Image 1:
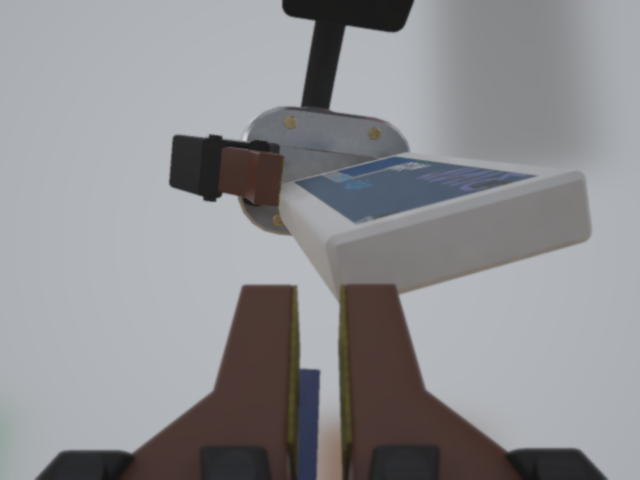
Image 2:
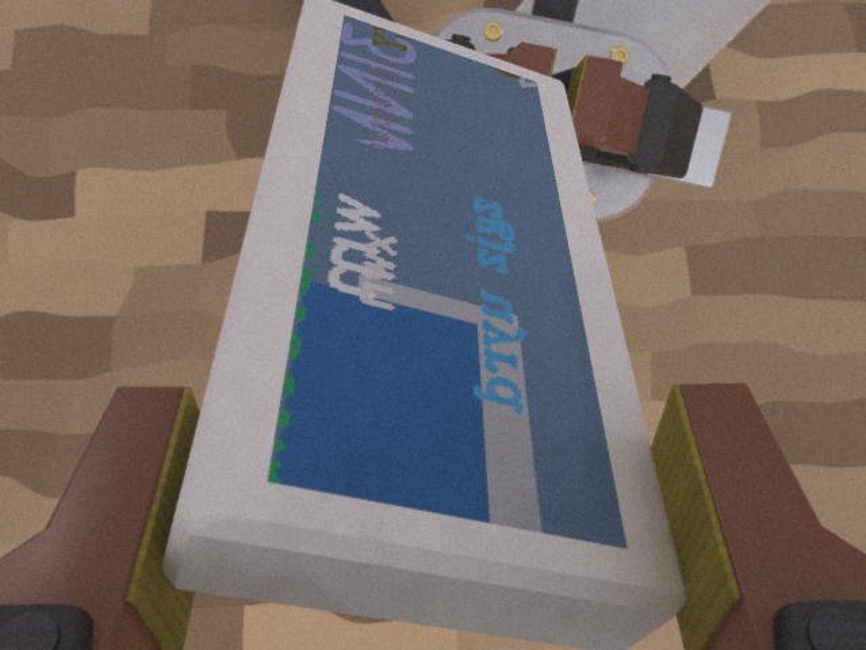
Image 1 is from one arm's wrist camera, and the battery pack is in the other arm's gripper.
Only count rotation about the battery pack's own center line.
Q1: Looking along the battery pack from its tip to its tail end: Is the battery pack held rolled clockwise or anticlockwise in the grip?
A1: anticlockwise
